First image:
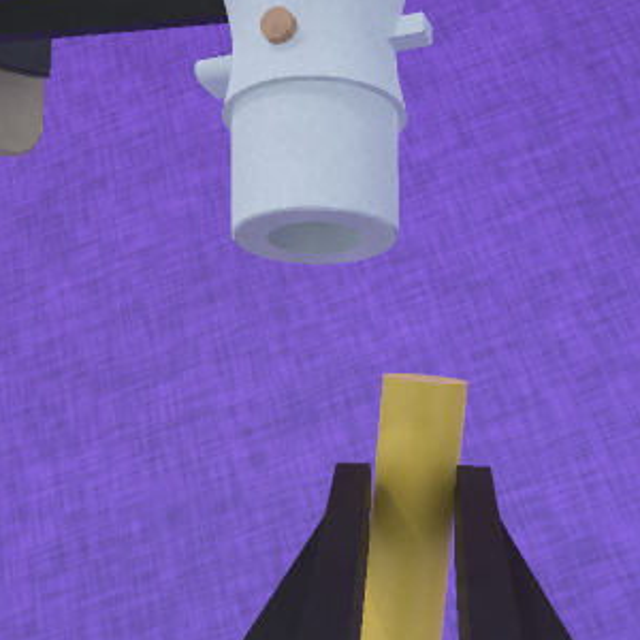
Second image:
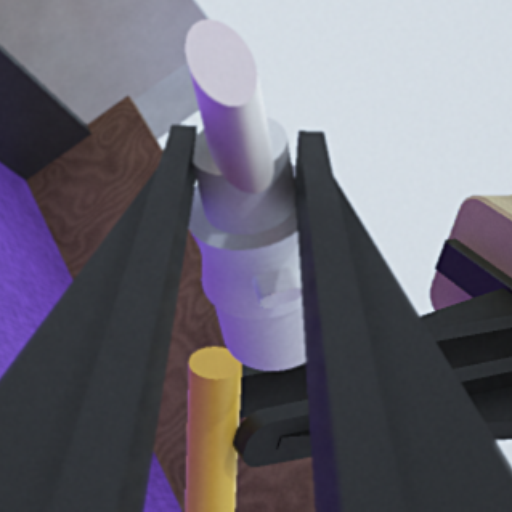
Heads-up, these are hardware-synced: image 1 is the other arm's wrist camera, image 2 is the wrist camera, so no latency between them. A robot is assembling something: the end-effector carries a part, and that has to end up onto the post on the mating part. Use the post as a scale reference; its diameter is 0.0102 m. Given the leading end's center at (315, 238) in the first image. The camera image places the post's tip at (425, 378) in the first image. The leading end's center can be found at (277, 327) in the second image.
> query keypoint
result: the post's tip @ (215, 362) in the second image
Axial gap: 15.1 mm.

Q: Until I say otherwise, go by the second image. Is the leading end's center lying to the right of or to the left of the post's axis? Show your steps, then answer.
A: Leading end at (277, 327), post at (215, 362)
Gap along the axis ≈ 15.1 mm
Pushed straight on, it lands at (272, 398)
Its miss has a component of 59.0 px to the right
Scale that way ≈ 5.35 px/mm
Offset = 59.0 / 5.35 = 11.0 mm
So: Right
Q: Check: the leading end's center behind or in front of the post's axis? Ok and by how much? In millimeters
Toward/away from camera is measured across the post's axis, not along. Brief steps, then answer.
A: The second image: leading end at (277, 327), post at (215, 362)
The first image: leading end at (315, 238), post at (425, 378)
Let g be the gap along the axis, d the offset away from the second image's camera, and s the offset to the right in the second image
s ≈ 11.0 mm
In the second image it looks 6.3 mm out along the axis: 0.81 g + 0.59 d - 0.02 s = 6.3
In the first image it looks -14.1 mm across the axis (right is positive): 0.84 d - 0.54 s = -14.1
Solving: g = 15.1 mm, d = -9.7 mm
So: 9.7 mm in front
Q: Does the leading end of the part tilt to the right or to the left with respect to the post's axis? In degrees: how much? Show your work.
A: Leading end at (277, 327)
50 mm back along its center line: (227, 95)
If it were straight, that would be at (295, 55)
The difference has a component of 65.3 px to the left
At about 6.66 px/mm, that's 65.3 / 6.66 = 9.8 mm
Its back end leans asin(9.8 / 50) = 11° that way, so its leading end points to the right
So: 11° right
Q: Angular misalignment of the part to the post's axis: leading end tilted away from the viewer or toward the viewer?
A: Away
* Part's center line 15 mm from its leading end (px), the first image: (315, 114)
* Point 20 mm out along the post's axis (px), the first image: (442, 208)
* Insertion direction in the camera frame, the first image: [-0.09, 0.98, 0.17]
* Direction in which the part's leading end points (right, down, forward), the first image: [0.01, 0.99, -0.14]
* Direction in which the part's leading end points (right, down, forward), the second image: [0.17, 0.80, 0.57]
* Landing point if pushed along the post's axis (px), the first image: (305, 370)
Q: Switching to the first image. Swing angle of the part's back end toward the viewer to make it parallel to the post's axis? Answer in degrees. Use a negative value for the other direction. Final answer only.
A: 18
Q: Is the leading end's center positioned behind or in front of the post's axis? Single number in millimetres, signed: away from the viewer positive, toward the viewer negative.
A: -3.4
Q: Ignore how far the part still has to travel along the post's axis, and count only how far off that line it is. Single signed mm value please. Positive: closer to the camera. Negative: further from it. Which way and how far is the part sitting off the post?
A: 3.4
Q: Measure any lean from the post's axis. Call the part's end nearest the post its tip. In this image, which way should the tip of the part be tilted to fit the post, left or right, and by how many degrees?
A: Left, 5 degrees
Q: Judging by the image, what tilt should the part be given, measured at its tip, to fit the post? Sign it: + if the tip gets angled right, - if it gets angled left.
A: -5°
